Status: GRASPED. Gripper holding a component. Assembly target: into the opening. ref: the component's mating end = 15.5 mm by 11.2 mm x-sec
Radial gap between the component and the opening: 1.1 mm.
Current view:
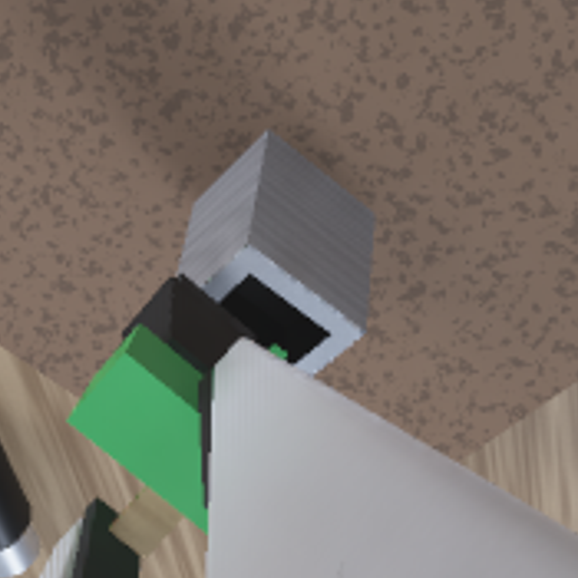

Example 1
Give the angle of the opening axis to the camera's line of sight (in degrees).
39
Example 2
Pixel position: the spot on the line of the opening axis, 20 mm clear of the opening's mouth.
(251, 408)
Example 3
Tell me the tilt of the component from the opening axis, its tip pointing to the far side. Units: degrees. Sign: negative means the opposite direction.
28
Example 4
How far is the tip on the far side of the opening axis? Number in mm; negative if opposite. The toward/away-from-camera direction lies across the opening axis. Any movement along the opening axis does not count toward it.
-1.5
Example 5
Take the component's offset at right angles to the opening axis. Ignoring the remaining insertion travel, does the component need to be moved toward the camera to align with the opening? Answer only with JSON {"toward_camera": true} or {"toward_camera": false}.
{"toward_camera": false}
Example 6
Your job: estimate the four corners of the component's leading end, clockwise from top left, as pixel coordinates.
(182, 274), (251, 333), (208, 382), (139, 324)
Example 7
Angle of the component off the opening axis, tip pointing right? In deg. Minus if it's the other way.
-4
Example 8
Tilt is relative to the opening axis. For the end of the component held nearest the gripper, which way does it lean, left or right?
right
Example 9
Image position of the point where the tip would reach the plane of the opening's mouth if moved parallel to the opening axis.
(200, 307)
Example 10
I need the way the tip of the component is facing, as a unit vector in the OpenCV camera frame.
[0.00, -0.31, 0.95]
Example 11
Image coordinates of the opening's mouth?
(264, 327)
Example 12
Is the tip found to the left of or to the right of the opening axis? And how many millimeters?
11.0 mm left
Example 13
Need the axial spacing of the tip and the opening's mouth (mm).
5.5
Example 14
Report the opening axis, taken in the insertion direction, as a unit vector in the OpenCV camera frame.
[0.14, -0.70, 0.70]
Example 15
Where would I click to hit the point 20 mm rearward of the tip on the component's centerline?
(197, 356)
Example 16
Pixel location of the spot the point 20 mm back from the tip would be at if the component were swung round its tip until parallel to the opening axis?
(177, 411)
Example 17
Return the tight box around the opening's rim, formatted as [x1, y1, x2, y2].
[198, 272, 332, 378]
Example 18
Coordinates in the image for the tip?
(195, 328)
